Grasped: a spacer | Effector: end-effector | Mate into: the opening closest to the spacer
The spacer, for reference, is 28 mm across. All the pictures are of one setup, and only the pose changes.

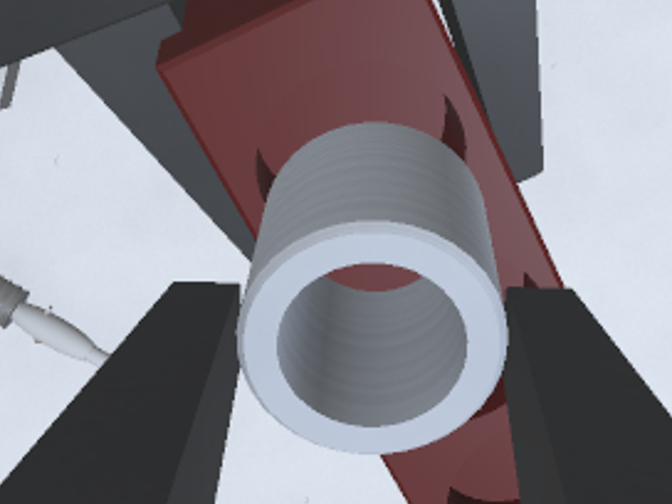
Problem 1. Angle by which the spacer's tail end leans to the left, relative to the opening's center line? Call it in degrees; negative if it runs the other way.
8.3

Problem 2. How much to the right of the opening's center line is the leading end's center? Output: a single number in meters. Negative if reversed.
-0.0006
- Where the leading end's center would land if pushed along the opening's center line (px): (359, 163)

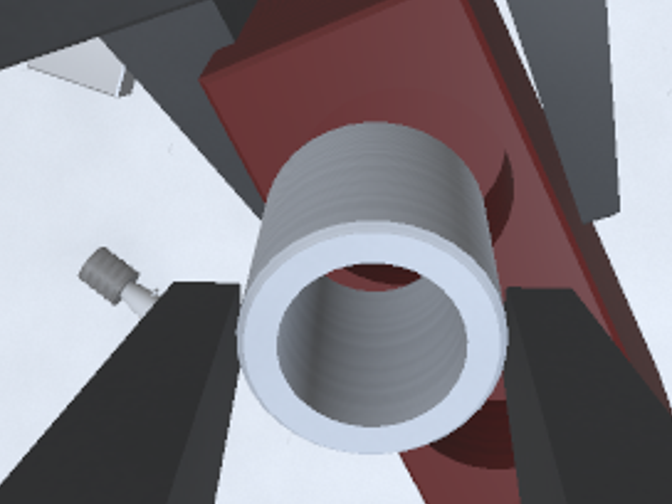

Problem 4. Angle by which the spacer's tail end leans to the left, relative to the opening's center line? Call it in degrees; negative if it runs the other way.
-2.2

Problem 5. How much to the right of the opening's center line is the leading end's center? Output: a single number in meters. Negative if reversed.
-0.0035
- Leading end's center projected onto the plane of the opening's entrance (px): (379, 180)
